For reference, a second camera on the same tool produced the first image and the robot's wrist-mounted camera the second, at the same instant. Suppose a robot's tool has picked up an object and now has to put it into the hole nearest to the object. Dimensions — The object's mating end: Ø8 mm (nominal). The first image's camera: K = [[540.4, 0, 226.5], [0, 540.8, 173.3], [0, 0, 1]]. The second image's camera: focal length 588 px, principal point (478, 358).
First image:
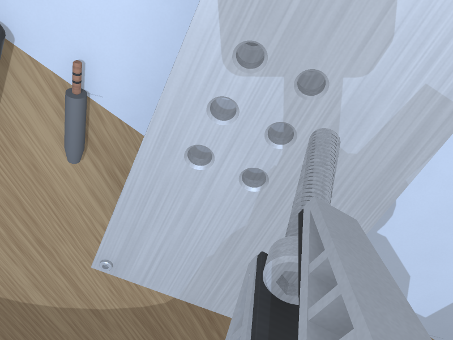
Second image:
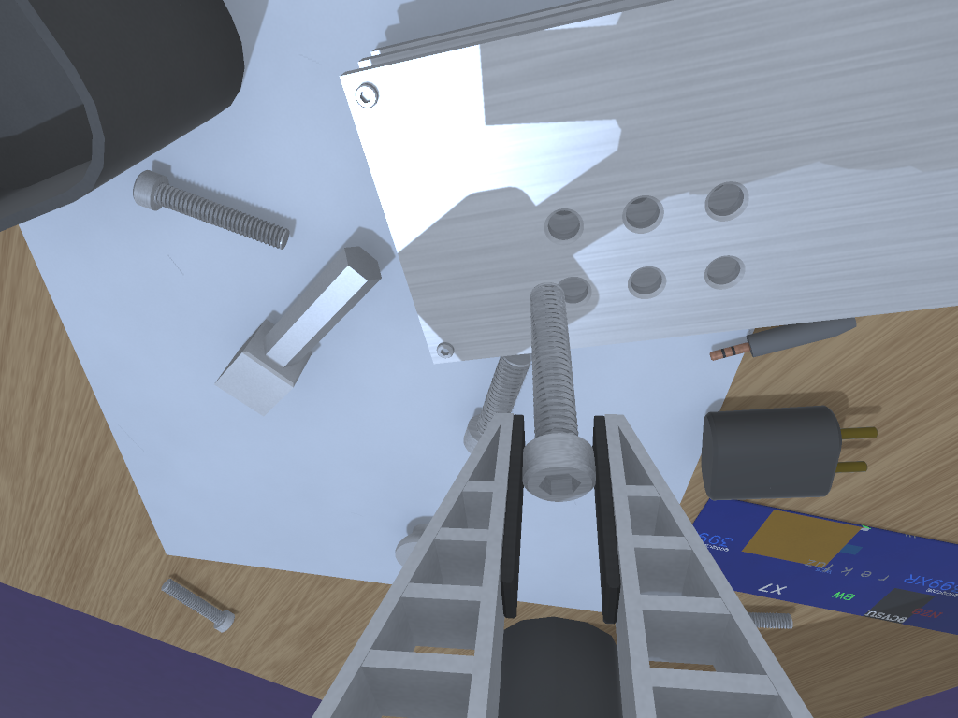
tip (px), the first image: (324, 140)
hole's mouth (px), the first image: (311, 85)
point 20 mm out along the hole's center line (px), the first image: (313, 118)
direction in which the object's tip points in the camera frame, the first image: [0.25, -0.57, 0.79]
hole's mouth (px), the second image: (563, 227)
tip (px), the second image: (547, 294)
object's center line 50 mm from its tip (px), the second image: (559, 484)
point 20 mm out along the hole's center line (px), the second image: (564, 261)
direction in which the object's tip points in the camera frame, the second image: [0.04, -0.71, 0.70]
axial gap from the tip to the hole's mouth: 0.0360 m
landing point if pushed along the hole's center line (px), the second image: (548, 227)
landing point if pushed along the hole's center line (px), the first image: (319, 75)
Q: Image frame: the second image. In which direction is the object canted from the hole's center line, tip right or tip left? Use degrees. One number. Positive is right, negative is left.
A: -3.0
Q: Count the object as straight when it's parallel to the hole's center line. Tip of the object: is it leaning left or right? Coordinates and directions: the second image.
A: Left.
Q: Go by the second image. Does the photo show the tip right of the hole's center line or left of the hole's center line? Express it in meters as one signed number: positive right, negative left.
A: -0.0041
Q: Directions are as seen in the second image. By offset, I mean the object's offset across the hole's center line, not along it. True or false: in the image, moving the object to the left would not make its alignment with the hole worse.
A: False
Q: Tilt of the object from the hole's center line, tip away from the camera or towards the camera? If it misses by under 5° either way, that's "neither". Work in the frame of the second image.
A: towards
